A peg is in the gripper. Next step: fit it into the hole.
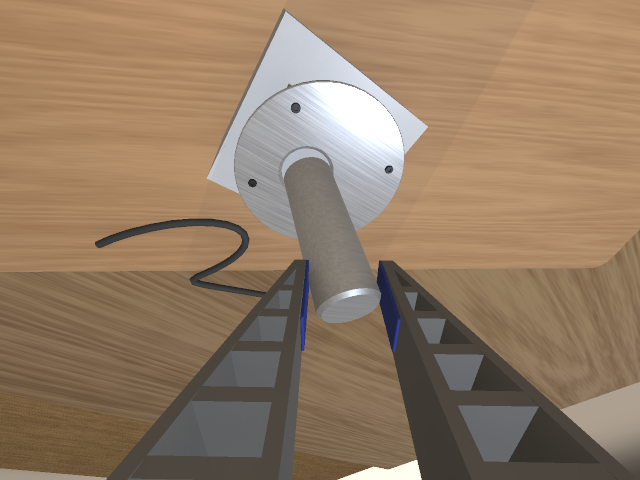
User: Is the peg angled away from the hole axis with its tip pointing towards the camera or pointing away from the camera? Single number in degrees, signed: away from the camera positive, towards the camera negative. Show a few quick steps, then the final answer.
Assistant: If it were straight, the peg would be seen about 27° from end-on
It's seen about 41° from end-on
Its back end leans 41 - 27 = 14° away from the camera, so its tip points towards the camera
=> -14
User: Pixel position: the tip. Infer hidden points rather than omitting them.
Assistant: x=307, y=175
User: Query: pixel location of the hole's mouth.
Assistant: x=306, y=173
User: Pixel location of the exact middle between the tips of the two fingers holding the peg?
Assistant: x=343, y=274
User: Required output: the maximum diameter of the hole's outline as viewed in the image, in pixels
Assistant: 49 px
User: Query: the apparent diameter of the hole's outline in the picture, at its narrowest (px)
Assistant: 45 px
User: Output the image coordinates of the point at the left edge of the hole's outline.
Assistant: x=282, y=177
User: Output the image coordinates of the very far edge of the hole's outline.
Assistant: x=309, y=194
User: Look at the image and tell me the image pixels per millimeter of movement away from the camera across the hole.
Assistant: 1.9
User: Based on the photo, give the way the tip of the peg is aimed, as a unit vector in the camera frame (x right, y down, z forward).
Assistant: [-0.23, -0.77, 0.60]
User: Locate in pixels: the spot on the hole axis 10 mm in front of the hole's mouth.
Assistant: x=308, y=183
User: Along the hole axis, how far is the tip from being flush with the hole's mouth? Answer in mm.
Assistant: 2.6 mm
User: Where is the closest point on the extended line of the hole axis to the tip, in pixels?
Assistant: x=306, y=175
